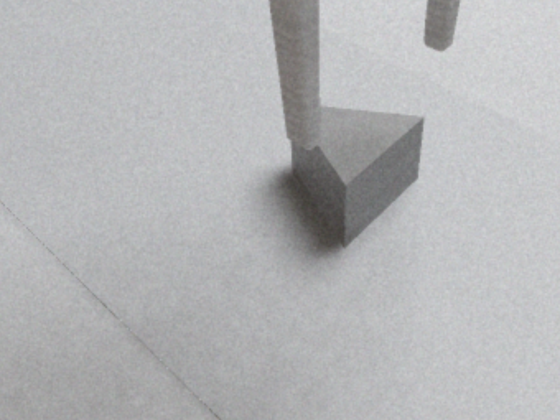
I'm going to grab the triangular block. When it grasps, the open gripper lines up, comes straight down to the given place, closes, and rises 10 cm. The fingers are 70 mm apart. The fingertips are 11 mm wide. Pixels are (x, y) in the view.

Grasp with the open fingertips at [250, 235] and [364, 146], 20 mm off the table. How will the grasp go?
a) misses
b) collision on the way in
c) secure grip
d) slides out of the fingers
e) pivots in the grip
b
